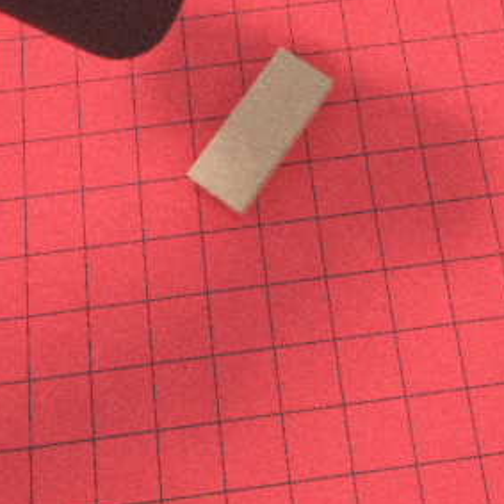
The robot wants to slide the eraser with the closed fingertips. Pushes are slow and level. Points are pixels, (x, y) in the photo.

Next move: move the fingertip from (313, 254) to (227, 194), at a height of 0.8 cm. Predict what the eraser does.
It slides, and turns clockwise by about 25° (seen from above).
